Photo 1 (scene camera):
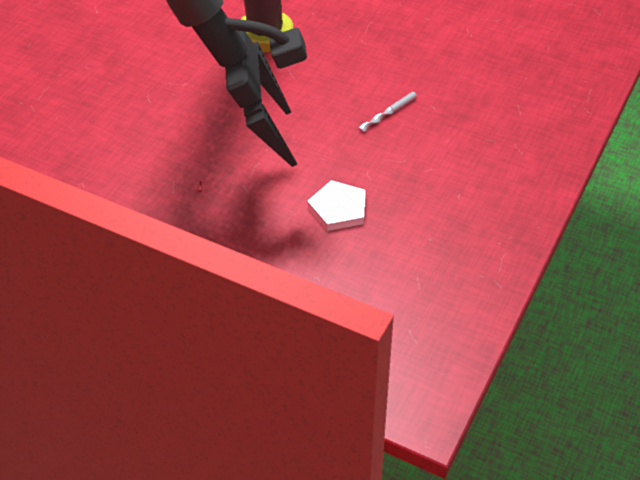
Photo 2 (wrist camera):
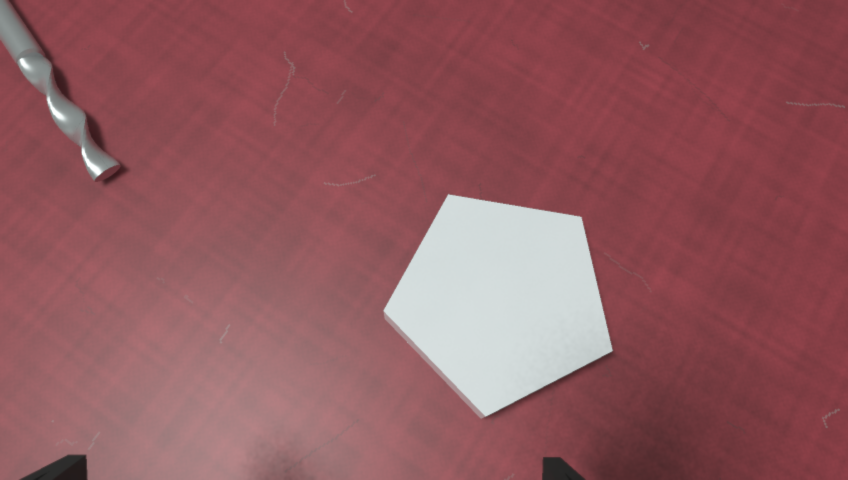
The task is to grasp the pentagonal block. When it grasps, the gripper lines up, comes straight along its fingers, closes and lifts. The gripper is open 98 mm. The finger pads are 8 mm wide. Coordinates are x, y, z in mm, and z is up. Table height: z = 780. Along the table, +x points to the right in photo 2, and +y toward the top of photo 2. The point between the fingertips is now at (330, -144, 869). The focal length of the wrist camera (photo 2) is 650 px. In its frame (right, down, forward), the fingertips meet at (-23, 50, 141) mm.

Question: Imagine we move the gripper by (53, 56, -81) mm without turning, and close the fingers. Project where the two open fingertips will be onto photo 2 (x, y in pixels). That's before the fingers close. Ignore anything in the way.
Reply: (365, 300) and (634, 303)

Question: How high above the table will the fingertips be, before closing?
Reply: 8 mm

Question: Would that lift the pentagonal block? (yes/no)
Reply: yes

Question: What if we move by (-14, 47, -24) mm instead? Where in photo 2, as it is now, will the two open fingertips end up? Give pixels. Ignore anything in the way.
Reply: (106, 287) and (466, 291)

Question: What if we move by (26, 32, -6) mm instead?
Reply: (228, 331) and (636, 335)
